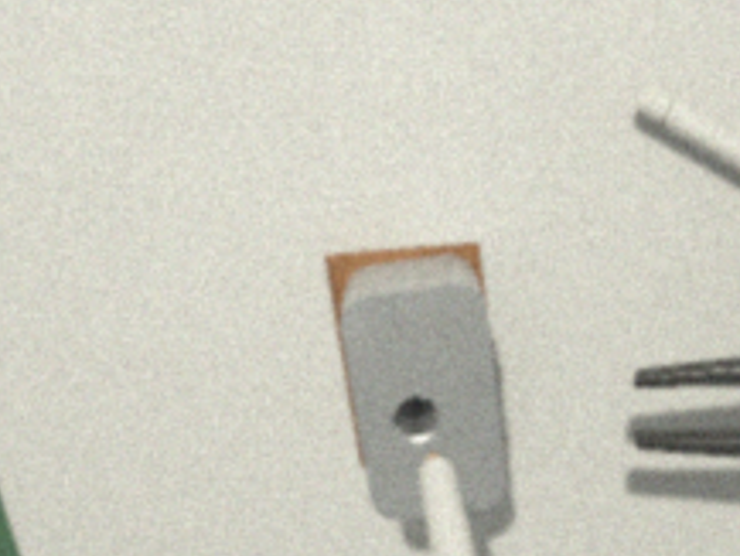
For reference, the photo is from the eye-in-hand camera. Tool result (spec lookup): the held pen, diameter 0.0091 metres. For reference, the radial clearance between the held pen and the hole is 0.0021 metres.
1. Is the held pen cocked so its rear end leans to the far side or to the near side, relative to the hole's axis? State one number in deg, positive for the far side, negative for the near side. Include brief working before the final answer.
If it were straight, the held pen would be seen about 27° from end-on
It's seen about 28° from end-on
Its rear end leans 28 - 27 = 1° to the far side, so its leading end points to the near side
Answer: +1
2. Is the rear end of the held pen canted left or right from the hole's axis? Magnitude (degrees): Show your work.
Leading end at (432, 451)
30 mm back along its center line: (444, 511)
If it were straight, that would be at (438, 510)
The difference has a component of 6.5 px right
At about 4.32 px/mm, that's 6.5 / 4.32 = 1.5 mm
Its rear end leans asin(1.5 / 30) = 3° that way, so its leading end points left
Answer: 3° right
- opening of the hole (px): (416, 418)
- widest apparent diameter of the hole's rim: 46 px
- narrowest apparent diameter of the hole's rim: 41 px
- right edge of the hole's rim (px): (439, 416)
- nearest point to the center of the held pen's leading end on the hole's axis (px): (419, 458)
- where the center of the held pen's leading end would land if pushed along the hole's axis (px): (428, 411)
